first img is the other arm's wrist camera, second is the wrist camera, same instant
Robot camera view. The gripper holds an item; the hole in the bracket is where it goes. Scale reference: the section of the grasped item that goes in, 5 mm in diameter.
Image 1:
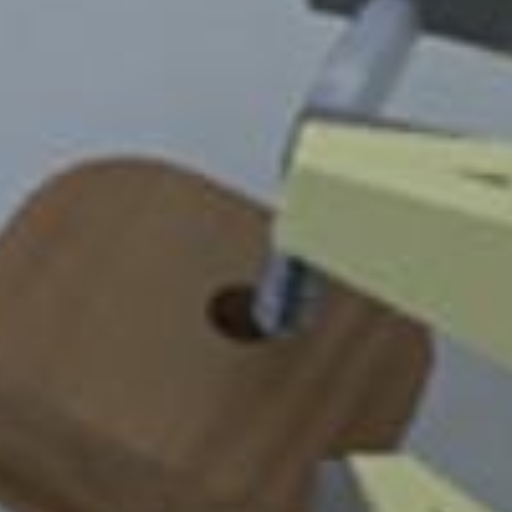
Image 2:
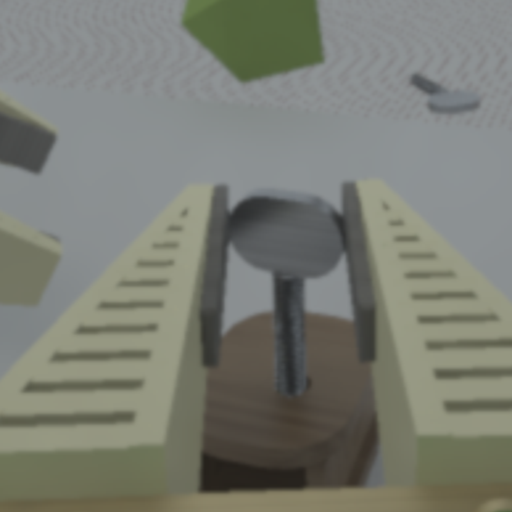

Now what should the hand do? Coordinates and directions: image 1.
Swing the item's top 3° left, pivoting on its tip. Shift the item 3 mm left. Then push it straight in.
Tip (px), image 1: (281, 312)
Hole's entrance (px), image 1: (243, 312)
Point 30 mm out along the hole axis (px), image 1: (297, 65)
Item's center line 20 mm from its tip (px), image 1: (333, 152)
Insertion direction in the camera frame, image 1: [-0.05, 0.65, 0.76]
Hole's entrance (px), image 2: (293, 383)
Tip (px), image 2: (290, 387)
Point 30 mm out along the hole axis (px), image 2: (286, 214)
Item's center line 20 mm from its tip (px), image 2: (288, 278)
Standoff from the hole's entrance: 1 mm
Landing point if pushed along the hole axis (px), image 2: (291, 394)
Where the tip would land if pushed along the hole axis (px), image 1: (279, 322)
